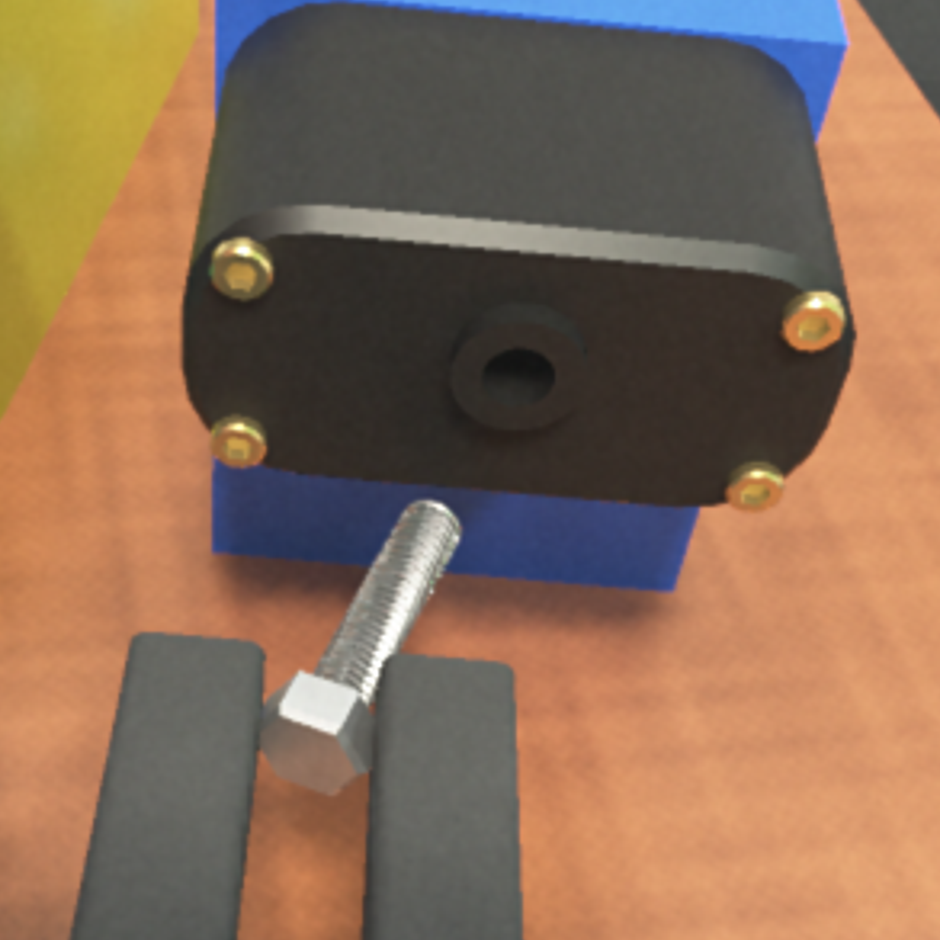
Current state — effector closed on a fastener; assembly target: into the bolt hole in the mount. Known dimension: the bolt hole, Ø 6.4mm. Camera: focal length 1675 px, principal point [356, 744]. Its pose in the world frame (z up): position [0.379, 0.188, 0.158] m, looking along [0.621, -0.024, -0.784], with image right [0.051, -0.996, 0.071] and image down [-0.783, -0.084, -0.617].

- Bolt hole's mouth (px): [518, 377]
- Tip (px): [432, 524]
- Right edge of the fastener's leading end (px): [461, 530]
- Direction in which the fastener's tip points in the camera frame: [0.37, -0.70, 0.61]
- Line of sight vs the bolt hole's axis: 39°
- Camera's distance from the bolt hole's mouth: 15.1 cm
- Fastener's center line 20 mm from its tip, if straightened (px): [427, 684]
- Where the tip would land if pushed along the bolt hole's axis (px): [432, 509]
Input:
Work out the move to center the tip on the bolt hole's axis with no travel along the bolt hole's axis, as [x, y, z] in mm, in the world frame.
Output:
[0.0, -5.8, 16.7]
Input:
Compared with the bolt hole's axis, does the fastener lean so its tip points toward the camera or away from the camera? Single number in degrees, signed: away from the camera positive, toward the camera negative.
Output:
+4
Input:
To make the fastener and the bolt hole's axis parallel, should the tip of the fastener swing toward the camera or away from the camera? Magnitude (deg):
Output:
Toward, 4°
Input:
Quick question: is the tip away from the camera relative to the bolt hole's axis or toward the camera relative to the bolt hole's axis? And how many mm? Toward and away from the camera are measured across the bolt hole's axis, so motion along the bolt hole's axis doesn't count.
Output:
Away, 15.9 mm
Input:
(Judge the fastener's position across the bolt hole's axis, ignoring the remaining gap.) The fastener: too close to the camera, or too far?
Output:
Too far
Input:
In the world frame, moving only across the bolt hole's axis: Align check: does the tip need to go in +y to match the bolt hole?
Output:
No
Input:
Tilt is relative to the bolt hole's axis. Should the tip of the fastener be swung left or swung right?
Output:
It should be swung left.
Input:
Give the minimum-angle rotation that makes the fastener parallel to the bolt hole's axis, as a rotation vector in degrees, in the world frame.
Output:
[0, -1, 19]
